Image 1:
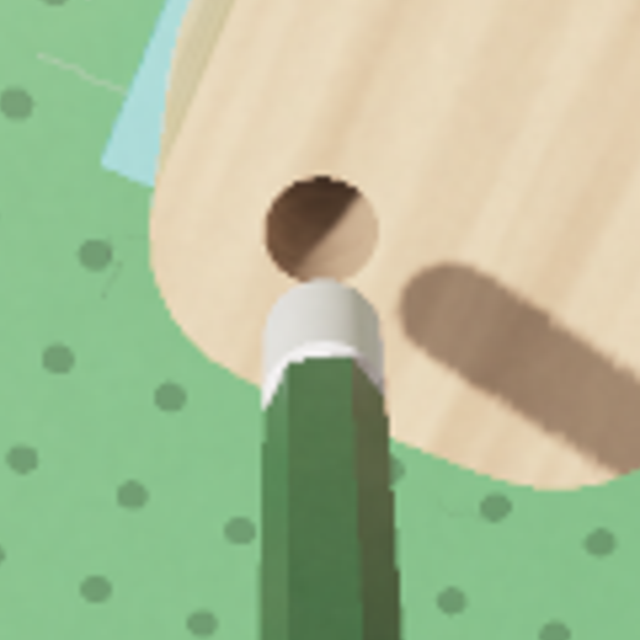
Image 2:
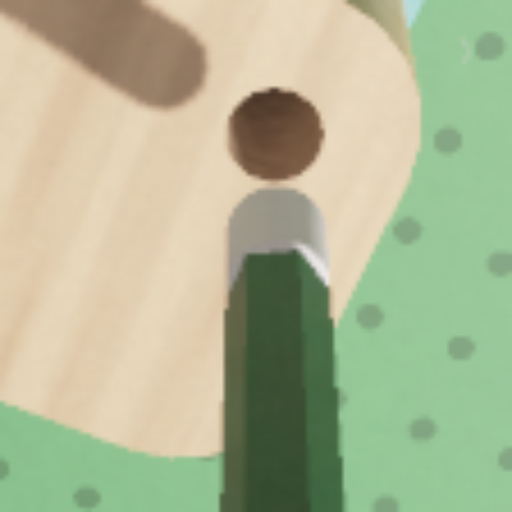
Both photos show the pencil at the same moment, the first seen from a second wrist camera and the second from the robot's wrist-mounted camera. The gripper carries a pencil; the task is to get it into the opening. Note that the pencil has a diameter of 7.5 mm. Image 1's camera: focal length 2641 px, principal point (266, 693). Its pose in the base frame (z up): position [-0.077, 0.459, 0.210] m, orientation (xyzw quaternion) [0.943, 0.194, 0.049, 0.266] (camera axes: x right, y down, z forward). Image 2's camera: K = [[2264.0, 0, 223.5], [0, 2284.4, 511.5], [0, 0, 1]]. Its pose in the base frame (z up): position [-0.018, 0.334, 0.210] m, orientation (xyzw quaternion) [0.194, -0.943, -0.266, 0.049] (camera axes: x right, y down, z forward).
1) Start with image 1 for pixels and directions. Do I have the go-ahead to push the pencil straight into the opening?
Yes. It's lined up and straight, so push it straight in.
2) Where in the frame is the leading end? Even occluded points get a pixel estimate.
(323, 328)
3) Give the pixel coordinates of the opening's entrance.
(321, 231)
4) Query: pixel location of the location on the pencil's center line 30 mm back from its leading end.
(328, 555)
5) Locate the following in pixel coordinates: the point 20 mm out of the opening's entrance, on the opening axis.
(323, 349)
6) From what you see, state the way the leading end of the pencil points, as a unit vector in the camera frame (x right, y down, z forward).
[0.01, -0.53, 0.85]
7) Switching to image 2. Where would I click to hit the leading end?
(276, 227)
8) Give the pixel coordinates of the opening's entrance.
(274, 135)
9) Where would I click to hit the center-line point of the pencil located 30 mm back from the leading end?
(280, 422)
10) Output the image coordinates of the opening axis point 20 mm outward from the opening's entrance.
(277, 239)
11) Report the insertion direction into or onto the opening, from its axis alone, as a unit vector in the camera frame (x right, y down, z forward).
[0.01, -0.52, 0.85]
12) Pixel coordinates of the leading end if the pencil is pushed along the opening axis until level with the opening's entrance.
(274, 138)
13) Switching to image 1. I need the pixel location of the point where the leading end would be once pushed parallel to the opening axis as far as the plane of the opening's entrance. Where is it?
(321, 227)
